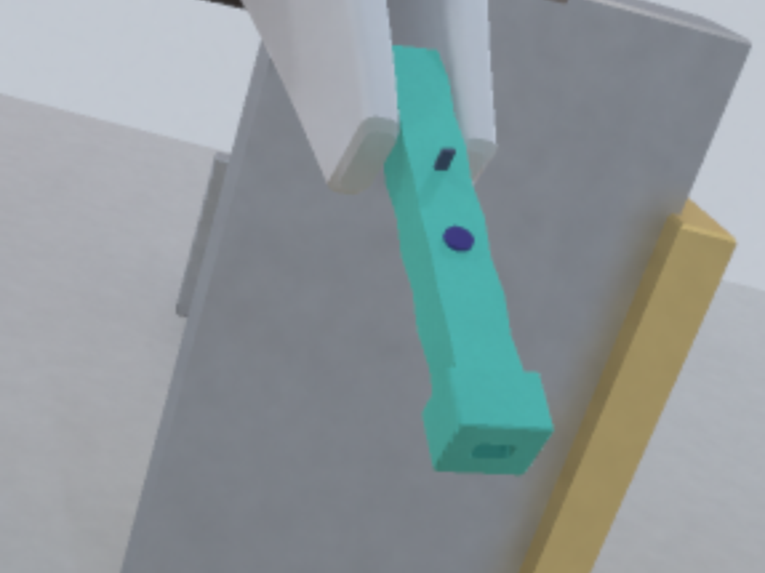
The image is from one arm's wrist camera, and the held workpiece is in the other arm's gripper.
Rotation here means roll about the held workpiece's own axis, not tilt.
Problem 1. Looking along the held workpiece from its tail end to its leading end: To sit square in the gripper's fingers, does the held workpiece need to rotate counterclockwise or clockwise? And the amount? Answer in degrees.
counterclockwise, 8°
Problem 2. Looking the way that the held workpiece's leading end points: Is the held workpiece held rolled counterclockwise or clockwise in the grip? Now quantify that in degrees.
clockwise, 8°
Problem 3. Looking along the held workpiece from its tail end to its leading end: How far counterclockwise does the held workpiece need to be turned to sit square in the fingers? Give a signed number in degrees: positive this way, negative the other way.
8
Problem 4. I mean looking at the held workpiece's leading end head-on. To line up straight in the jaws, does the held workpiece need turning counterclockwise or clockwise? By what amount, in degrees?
clockwise, 8°
